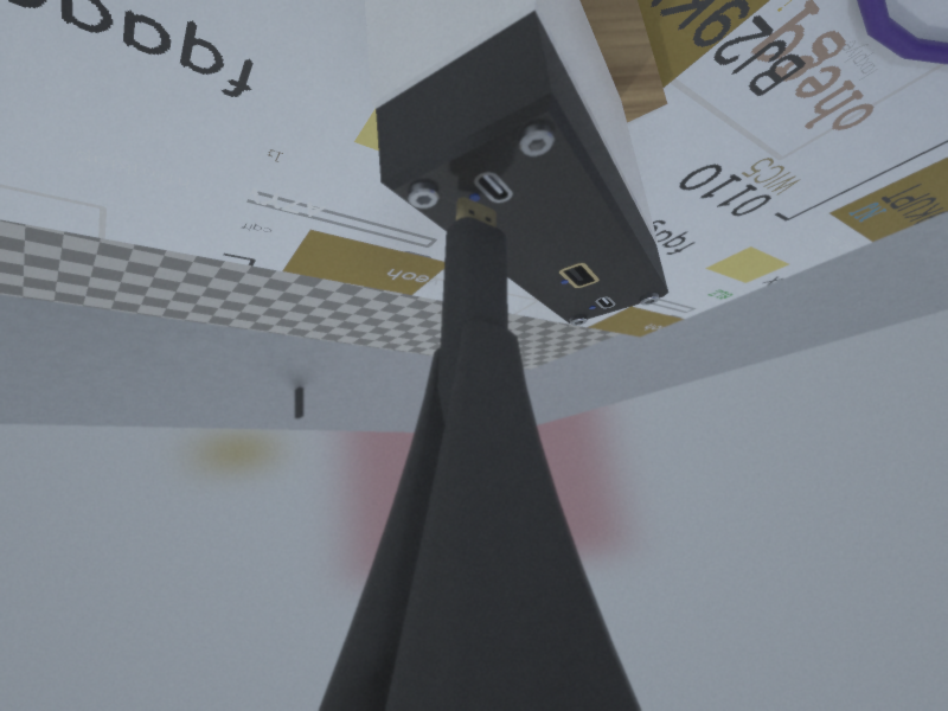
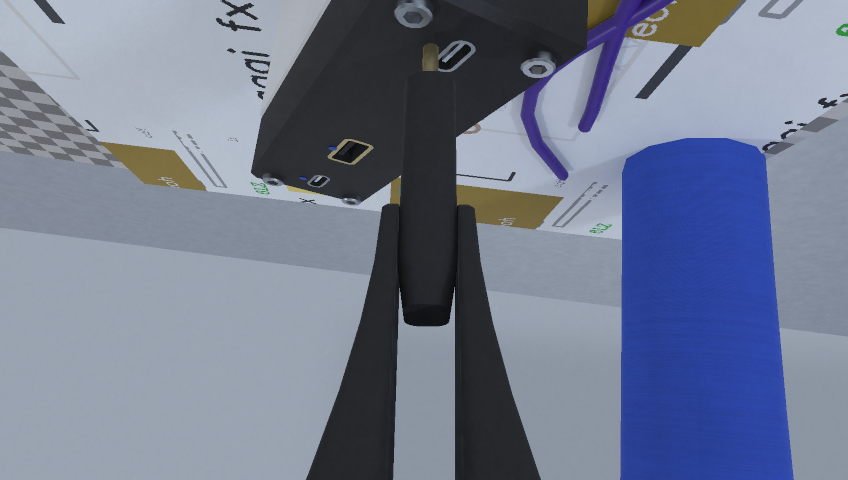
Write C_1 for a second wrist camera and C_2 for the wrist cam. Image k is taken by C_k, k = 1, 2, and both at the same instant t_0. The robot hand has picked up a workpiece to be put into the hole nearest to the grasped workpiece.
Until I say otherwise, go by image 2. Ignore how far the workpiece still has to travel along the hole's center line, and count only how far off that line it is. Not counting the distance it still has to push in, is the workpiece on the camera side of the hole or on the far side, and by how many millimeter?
On the camera side, 2 mm.

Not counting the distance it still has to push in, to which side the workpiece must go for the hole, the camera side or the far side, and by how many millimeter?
To the far side, 2 mm.

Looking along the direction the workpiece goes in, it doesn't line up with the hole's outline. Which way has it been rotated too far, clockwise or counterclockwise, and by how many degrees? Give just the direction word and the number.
counterclockwise 28

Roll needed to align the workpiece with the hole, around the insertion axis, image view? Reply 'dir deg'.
cw 28

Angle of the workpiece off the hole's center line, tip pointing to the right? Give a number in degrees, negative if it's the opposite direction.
-4

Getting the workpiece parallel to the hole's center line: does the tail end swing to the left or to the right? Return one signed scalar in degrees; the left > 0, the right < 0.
4

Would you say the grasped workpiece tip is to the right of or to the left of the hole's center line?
left

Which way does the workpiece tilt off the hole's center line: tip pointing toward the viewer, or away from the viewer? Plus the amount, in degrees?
away, 12°

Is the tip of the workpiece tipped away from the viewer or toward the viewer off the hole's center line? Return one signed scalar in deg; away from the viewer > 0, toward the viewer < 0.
12
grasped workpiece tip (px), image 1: (476, 206)
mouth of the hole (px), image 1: (493, 187)
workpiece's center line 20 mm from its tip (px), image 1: (475, 292)
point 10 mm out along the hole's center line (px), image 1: (500, 233)
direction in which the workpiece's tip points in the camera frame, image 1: [0.01, -0.88, 0.47]
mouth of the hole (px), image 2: (453, 56)
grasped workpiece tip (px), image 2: (430, 60)
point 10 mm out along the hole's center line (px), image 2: (447, 109)
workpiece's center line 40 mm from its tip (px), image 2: (427, 285)
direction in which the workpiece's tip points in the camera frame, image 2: [0.01, -0.88, 0.47]
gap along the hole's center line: 2 mm
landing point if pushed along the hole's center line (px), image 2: (431, 48)
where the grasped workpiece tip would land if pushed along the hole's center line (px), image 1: (475, 196)
